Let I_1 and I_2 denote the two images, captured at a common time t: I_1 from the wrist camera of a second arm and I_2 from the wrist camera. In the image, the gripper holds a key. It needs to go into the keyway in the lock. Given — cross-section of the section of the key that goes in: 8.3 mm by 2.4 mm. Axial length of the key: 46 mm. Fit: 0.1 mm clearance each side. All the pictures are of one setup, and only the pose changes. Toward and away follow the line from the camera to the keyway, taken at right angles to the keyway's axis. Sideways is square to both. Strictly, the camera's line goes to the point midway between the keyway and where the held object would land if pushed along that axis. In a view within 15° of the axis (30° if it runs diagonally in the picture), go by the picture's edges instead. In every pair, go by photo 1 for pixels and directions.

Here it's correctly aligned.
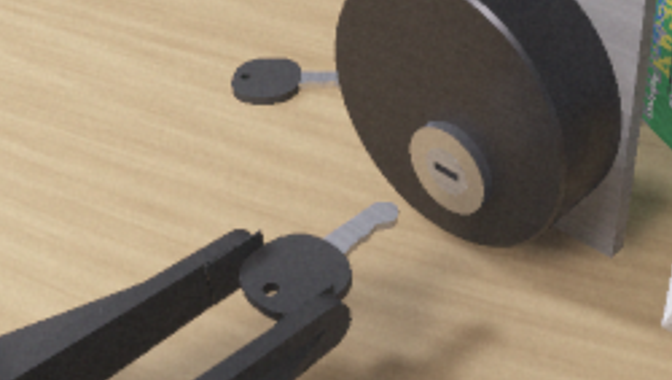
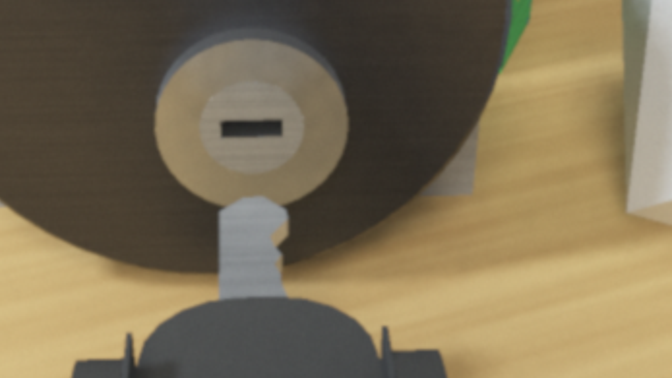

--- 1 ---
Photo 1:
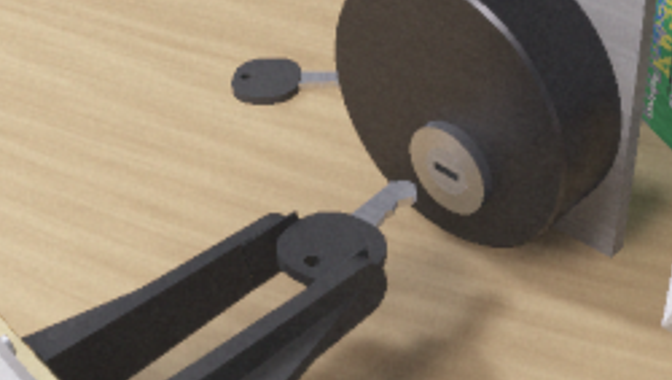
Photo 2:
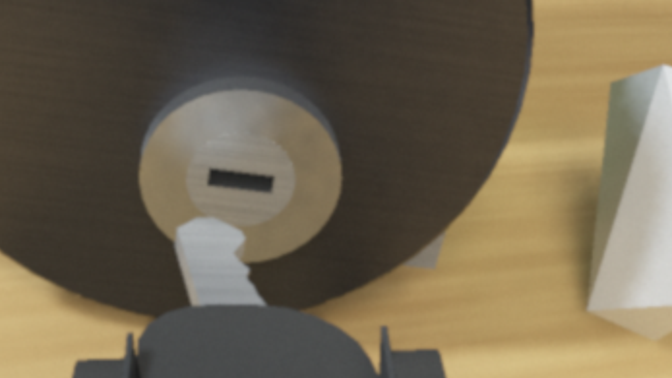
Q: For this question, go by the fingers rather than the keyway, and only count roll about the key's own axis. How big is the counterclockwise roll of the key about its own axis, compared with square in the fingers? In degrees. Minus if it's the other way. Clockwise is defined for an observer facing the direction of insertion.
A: -10
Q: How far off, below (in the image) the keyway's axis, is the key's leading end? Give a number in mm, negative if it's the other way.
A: -2.2
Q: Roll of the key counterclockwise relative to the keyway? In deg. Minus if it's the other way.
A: 0
